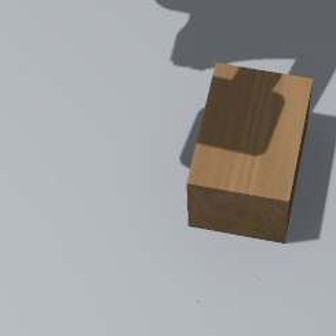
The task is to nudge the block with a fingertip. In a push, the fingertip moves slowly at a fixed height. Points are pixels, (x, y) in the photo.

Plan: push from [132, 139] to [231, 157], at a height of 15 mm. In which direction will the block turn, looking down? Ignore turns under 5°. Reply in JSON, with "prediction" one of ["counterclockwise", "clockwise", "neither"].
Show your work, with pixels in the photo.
In the photo, it goes mostly right.
The center of mass is at [250, 153]. Projected to the push's height, it's at [249, 159].
The push's line passes through the center of mass.
Pushing right, through the center of mass, slides it with almost no turn.
Answer: {"prediction": "neither"}
